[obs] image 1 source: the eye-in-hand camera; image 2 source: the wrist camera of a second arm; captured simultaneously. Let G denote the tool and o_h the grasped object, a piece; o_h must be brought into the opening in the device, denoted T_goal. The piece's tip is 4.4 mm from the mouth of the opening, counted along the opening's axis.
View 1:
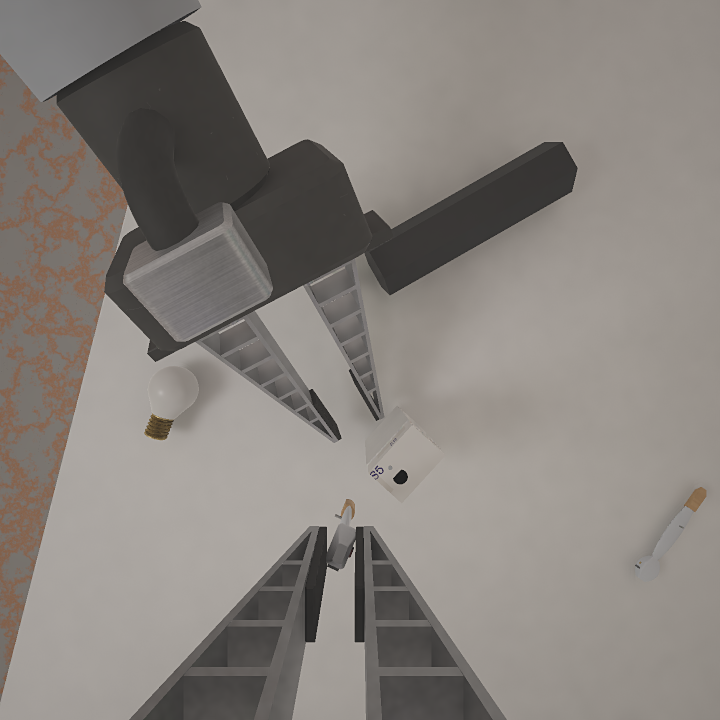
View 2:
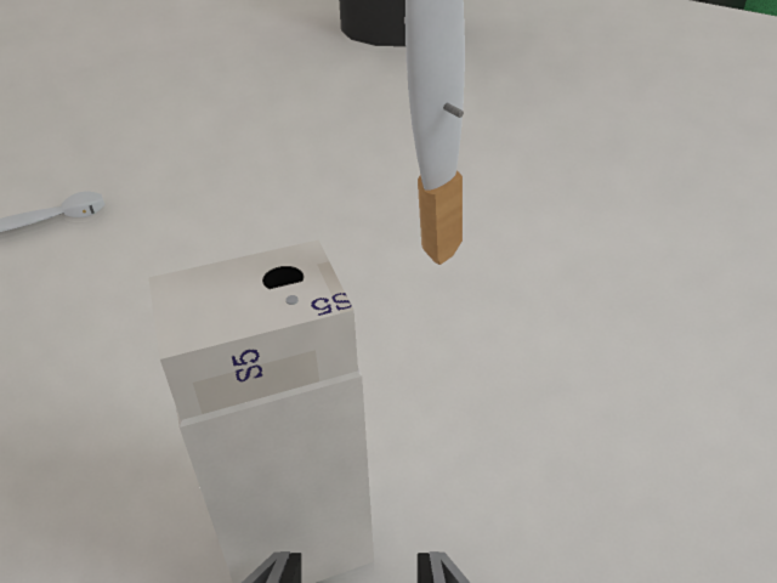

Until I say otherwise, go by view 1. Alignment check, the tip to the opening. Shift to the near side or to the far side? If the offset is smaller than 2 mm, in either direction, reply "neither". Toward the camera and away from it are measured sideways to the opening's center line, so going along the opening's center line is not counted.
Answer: Near side
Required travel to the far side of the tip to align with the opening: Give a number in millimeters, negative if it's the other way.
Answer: -8.9
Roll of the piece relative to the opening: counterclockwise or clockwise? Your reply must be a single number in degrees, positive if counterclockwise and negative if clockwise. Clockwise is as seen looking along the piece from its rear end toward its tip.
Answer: 19
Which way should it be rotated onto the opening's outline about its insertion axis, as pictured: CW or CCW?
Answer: CW
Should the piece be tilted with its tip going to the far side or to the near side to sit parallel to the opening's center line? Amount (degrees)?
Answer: Near side, 8 degrees
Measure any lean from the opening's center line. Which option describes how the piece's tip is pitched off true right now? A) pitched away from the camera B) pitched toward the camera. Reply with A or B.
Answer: A
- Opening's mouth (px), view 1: (400, 476)
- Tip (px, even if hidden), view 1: (347, 505)
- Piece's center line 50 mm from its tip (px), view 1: (343, 534)
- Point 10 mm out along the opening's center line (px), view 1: (402, 483)
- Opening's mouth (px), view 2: (283, 278)
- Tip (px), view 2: (442, 257)
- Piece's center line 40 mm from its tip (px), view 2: (434, 17)
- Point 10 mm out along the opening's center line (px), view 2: (275, 229)
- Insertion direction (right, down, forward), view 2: [0.02, 0.77, 0.64]
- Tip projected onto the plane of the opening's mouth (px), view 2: (441, 278)
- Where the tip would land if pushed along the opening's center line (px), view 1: (348, 502)
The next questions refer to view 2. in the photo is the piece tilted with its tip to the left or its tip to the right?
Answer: right
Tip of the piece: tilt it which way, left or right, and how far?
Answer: 4° to the left
